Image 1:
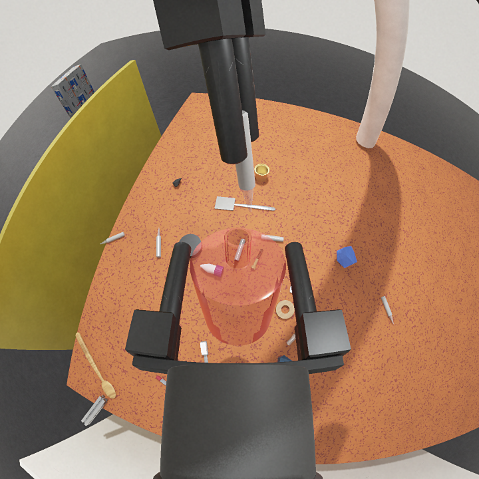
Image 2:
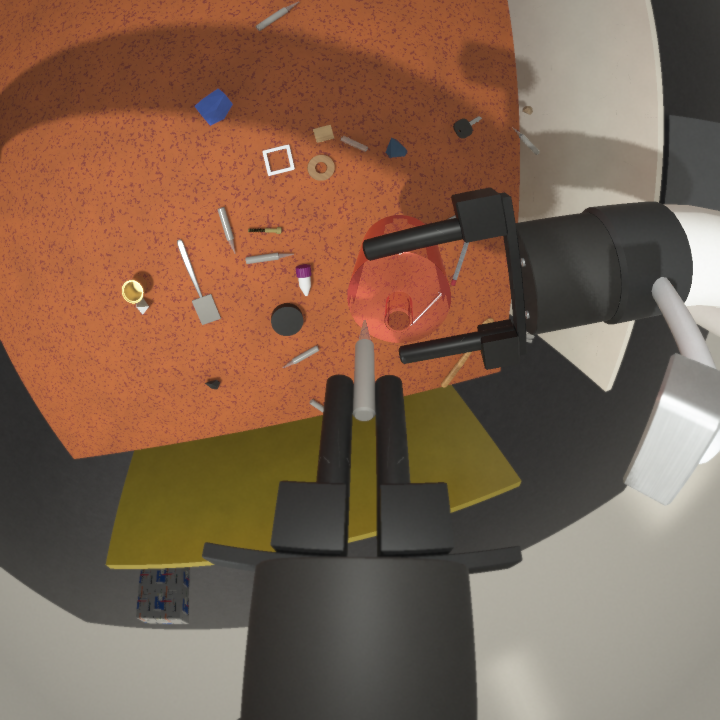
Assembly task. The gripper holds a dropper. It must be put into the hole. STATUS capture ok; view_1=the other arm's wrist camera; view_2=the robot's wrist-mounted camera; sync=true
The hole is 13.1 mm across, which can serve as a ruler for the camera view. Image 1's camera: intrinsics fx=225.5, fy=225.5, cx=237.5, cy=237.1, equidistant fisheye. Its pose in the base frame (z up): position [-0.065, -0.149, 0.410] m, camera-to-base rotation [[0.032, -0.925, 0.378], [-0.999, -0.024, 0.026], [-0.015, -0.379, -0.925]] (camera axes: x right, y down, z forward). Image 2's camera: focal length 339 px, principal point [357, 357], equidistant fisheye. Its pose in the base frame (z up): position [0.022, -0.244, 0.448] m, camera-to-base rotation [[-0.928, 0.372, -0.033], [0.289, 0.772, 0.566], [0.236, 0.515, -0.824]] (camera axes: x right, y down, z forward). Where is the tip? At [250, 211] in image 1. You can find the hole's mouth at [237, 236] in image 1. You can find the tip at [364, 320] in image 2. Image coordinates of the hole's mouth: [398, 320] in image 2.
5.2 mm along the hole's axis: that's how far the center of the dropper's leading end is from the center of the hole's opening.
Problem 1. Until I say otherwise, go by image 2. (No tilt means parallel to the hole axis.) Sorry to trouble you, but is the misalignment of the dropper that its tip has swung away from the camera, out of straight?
No

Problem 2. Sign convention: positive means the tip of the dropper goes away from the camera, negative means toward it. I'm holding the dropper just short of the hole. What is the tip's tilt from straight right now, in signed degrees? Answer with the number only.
-5

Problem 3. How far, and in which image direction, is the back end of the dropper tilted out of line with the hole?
6° to the right

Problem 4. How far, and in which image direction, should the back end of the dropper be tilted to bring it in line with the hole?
6° to the left

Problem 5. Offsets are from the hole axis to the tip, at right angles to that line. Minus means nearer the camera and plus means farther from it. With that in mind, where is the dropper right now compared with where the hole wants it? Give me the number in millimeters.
-1 mm

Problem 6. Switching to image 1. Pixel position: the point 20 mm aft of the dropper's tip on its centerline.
[247, 186]

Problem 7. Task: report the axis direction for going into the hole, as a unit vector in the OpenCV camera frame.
[0.00, 0.69, 0.73]

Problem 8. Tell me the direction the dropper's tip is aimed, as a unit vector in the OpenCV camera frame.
[0.13, 0.64, 0.76]

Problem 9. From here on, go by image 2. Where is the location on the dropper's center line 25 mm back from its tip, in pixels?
[364, 351]

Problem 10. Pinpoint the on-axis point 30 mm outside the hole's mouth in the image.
[397, 353]

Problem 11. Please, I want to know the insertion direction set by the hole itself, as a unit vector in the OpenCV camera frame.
[0.11, -0.61, 0.78]

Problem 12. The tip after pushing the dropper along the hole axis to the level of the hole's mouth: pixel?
[365, 316]

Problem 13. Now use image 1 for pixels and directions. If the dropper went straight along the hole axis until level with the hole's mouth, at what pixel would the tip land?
[249, 217]
